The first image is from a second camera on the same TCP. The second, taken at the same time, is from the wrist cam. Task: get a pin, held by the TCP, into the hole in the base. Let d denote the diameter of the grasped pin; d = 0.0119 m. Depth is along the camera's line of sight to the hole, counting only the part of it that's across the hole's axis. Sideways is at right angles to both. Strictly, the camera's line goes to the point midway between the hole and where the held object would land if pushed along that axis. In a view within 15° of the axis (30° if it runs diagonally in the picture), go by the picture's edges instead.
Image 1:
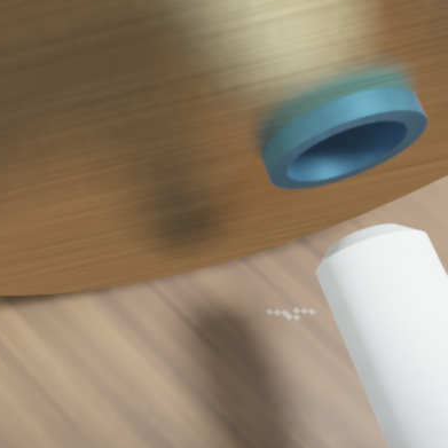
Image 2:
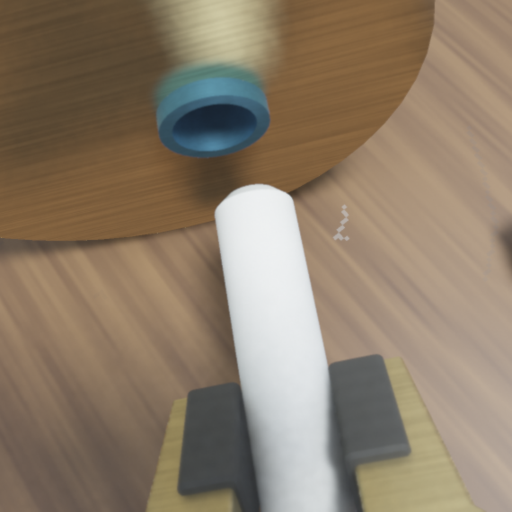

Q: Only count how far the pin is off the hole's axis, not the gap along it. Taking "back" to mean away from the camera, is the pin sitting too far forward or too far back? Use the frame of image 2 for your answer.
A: too far back
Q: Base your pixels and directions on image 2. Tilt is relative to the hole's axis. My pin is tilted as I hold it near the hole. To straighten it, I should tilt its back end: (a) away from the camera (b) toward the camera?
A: a
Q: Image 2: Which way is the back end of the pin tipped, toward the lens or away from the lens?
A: Toward the lens
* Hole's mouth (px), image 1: (345, 152)
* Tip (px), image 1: (363, 240)
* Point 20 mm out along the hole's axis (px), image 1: (417, 317)
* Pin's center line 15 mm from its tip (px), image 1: (416, 358)
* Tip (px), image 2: (251, 197)
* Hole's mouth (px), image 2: (214, 128)
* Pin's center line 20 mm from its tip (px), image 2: (274, 323)
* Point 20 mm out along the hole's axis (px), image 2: (236, 257)
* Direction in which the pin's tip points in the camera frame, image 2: [-0.15, -0.90, 0.40]
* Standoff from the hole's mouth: 8 mm
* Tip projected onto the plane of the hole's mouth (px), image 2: (243, 154)
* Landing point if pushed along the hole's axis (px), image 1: (340, 185)
